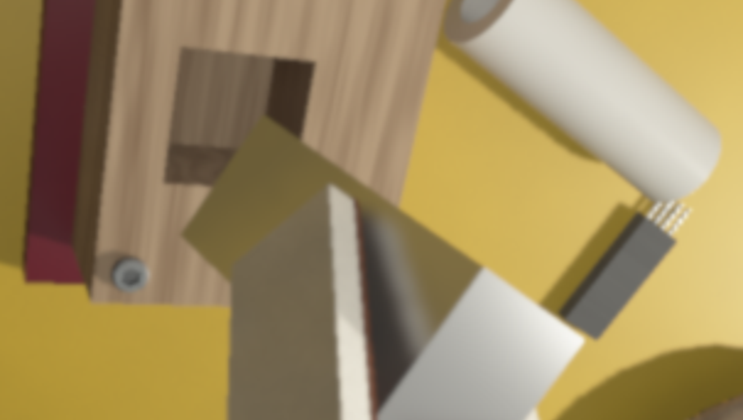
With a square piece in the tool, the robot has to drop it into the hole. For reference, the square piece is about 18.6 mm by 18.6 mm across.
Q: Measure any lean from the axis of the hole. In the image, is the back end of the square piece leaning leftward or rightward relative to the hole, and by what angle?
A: Rightward, 10°

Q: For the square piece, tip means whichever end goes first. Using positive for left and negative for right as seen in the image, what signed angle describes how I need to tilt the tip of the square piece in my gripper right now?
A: -10°

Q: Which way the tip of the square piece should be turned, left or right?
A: It should be turned to the right.

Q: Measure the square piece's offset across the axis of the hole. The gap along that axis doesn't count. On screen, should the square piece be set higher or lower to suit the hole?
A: higher

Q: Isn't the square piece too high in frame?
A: No

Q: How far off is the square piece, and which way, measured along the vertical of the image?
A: 2.0 mm toward the bottom

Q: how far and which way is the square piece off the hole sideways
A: 3.2 mm left

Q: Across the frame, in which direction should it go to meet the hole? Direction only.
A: right

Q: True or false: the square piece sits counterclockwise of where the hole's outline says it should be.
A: False.

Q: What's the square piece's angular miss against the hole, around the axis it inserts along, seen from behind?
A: 29 degrees clockwise

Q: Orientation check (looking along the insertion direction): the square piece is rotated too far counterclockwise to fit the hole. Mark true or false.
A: False
